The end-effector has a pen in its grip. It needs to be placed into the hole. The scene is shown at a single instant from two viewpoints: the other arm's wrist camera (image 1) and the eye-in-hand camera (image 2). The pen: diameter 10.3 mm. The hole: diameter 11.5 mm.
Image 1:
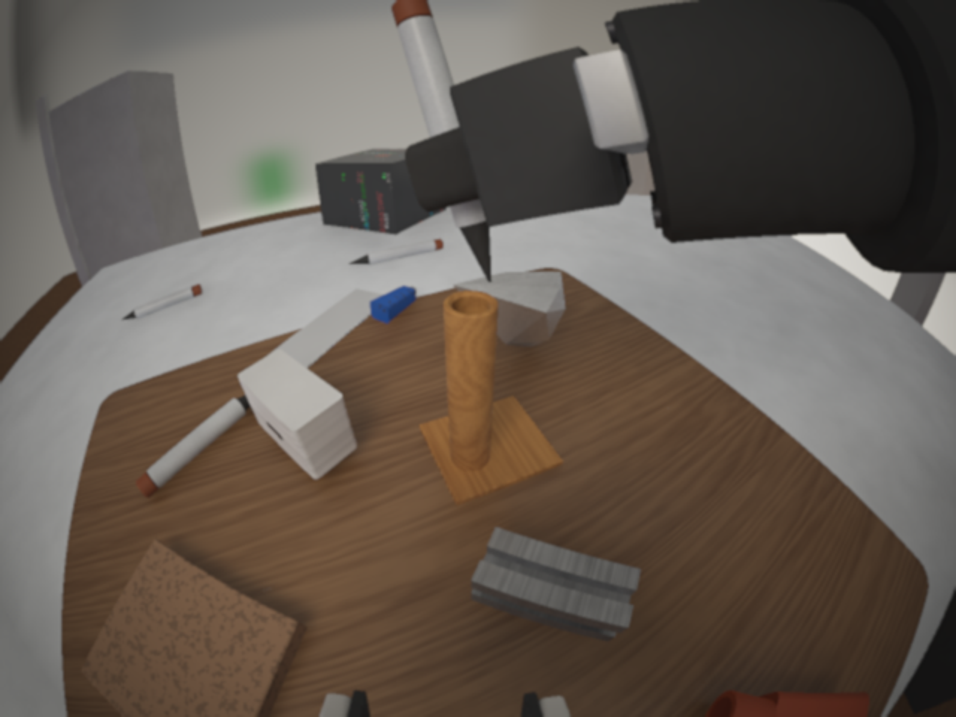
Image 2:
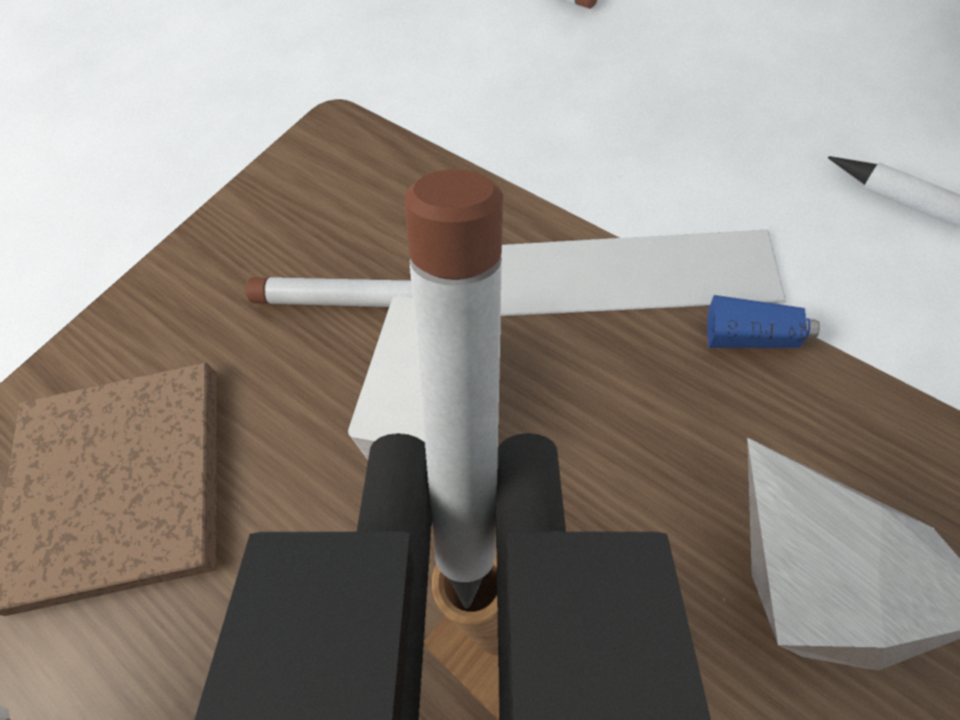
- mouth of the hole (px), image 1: (470, 302)
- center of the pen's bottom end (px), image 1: (490, 281)
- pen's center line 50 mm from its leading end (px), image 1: (441, 110)
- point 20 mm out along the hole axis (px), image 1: (471, 239)
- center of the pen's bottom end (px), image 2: (466, 605)
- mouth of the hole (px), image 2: (471, 581)
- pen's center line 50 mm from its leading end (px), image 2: (461, 425)
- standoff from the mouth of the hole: 8 mm
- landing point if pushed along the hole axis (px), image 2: (471, 611)
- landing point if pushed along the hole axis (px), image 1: (489, 306)
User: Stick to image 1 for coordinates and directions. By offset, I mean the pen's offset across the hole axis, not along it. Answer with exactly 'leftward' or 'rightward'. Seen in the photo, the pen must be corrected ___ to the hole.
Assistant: leftward
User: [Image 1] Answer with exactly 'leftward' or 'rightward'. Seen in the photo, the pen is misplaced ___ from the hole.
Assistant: rightward
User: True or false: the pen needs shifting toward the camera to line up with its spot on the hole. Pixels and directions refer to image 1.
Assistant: False
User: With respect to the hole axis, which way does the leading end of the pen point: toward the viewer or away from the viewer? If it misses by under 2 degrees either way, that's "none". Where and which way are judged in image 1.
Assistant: toward
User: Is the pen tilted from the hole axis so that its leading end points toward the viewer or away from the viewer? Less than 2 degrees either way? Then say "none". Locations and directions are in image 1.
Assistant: toward
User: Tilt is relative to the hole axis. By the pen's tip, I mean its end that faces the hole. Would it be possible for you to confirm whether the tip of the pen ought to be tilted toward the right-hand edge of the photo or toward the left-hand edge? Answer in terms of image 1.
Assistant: It ought to be tilted toward the left-hand edge.
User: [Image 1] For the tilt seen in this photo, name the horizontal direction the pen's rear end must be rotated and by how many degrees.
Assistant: Right, 16°
